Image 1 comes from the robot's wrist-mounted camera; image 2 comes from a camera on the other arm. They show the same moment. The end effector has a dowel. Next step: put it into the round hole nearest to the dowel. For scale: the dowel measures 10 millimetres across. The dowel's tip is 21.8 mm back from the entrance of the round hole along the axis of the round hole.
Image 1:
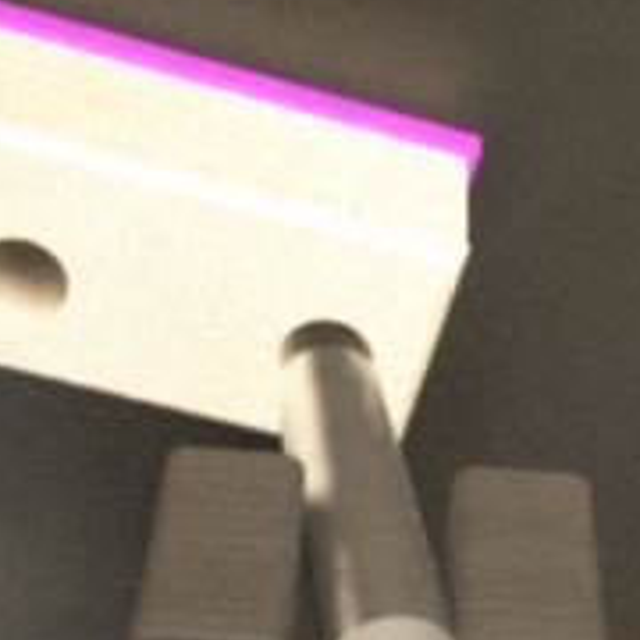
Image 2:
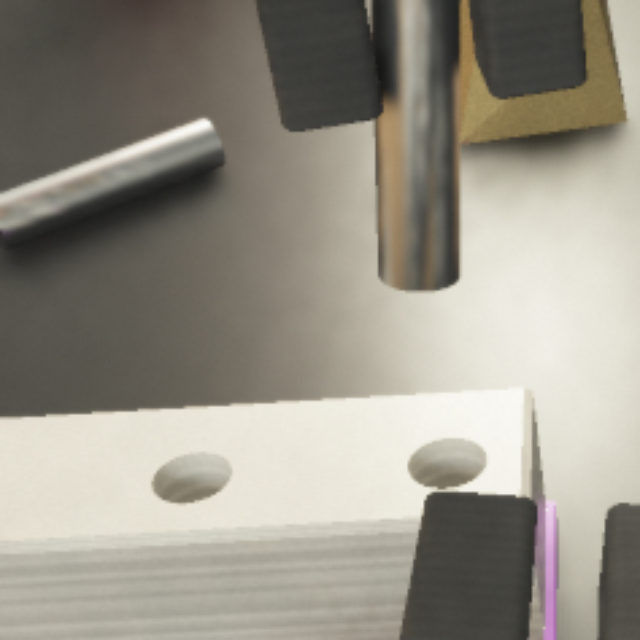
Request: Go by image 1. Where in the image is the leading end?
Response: (328,394)
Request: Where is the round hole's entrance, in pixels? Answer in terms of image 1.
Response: (325,360)
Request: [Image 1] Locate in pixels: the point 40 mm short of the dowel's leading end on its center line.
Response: (382,626)
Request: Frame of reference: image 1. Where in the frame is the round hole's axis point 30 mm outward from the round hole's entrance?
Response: (309,531)
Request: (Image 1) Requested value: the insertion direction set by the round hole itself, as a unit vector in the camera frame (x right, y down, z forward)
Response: [0.01, -0.59, 0.81]
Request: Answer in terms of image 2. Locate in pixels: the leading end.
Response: (419,275)
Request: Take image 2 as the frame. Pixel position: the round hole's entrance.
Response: (447,462)
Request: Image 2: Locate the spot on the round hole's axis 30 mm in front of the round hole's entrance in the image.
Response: (414,261)
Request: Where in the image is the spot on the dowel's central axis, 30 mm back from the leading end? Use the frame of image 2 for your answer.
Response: (416,28)
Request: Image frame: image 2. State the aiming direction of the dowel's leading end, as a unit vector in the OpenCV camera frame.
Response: [-0.06, 0.84, 0.54]
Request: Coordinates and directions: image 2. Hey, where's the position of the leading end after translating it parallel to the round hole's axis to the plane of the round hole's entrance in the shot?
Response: (442,415)
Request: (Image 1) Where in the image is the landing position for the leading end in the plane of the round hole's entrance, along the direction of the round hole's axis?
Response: (339,278)
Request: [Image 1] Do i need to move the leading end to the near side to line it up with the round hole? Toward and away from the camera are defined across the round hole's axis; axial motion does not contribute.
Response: No
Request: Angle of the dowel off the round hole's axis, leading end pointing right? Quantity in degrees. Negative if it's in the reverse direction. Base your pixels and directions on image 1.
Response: -8
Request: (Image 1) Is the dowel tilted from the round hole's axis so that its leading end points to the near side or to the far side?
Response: Far side
